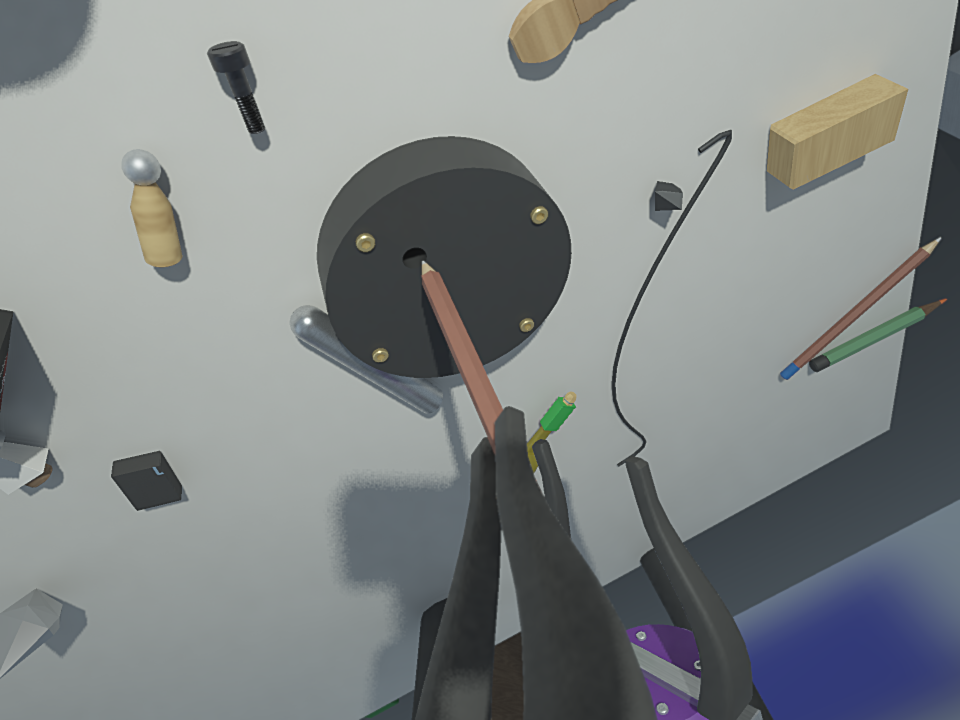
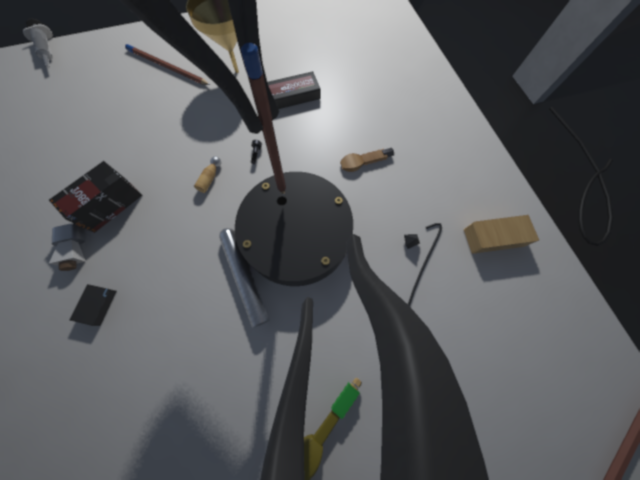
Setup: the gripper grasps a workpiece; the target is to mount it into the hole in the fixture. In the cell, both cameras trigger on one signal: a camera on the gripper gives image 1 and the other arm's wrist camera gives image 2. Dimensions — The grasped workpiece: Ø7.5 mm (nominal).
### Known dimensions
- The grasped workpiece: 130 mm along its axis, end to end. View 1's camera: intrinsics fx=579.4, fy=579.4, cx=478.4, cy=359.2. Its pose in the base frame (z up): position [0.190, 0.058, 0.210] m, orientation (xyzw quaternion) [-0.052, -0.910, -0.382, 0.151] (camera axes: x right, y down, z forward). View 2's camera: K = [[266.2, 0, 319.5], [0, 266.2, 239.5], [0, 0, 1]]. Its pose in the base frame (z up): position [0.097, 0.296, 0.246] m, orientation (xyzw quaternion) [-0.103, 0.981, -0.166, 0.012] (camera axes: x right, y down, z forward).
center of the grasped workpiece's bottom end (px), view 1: (423, 261)
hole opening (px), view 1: (414, 258)
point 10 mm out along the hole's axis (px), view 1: (421, 273)
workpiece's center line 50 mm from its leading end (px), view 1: (462, 350)
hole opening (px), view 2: (281, 200)
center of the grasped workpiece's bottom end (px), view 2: (283, 194)
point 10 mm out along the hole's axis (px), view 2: (280, 195)
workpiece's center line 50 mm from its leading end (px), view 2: (275, 160)
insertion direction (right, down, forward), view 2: [-0.01, 0.33, 0.94]
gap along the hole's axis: 7.3 mm
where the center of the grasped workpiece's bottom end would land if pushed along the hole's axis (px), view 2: (284, 198)
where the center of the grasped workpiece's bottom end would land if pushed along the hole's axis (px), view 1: (418, 251)

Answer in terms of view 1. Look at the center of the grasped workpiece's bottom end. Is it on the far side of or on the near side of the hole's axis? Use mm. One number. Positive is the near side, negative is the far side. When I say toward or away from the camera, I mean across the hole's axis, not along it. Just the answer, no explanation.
2.4

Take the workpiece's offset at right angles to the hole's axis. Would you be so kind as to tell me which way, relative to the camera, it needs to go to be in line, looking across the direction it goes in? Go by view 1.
Away from the camera
